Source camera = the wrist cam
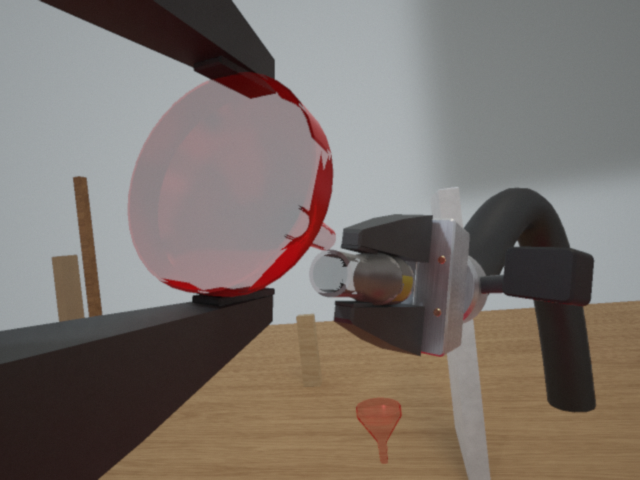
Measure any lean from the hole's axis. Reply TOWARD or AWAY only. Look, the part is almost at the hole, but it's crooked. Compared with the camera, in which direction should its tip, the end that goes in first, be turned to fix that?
TOWARD

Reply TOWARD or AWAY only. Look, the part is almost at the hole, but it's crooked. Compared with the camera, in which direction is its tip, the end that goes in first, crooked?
AWAY

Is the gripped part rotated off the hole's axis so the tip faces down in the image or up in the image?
Down
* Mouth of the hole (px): (329, 273)
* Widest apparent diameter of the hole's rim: 39 px
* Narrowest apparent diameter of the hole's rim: 34 px
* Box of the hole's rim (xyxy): [312, 253, 347, 293]
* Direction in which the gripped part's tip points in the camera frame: [0.41, 0.21, 0.89]
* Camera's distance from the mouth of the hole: 16.8 cm
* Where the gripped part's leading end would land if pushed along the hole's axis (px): (335, 241)
